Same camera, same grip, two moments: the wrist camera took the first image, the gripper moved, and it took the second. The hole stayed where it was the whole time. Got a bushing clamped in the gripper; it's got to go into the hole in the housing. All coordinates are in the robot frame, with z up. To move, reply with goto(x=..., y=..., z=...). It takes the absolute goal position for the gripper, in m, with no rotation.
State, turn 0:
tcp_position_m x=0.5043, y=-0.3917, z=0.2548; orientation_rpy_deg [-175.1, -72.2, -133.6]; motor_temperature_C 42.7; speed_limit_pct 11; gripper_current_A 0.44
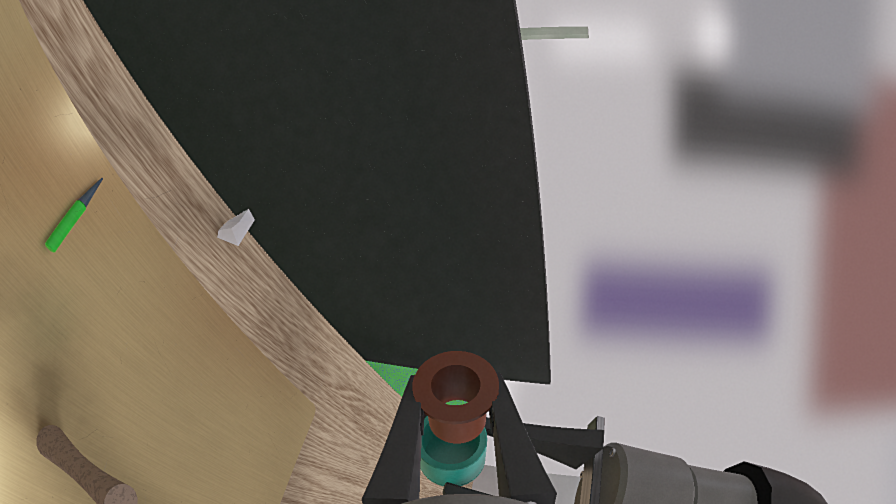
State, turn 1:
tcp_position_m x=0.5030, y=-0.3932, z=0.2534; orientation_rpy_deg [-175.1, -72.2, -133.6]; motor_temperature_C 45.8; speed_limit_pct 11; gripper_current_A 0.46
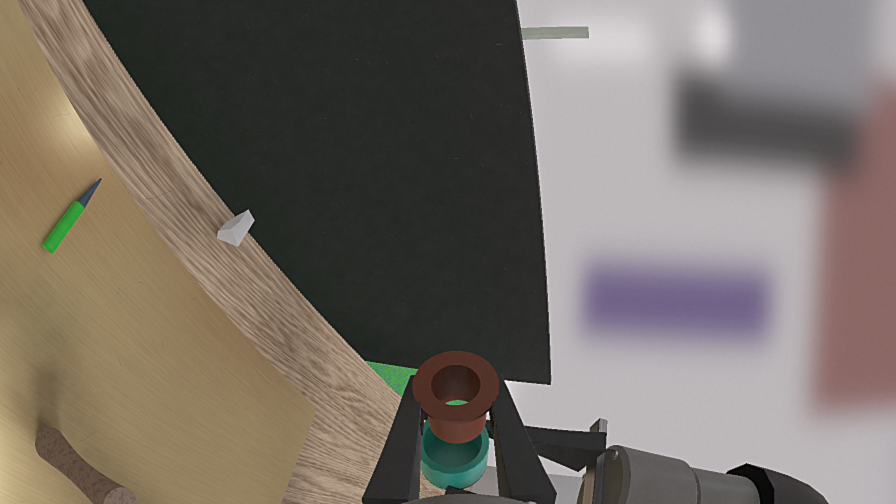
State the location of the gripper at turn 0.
x=0.5043, y=-0.3917, z=0.2548

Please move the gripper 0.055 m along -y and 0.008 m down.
goto(x=0.5030, y=-0.4482, z=0.2454)
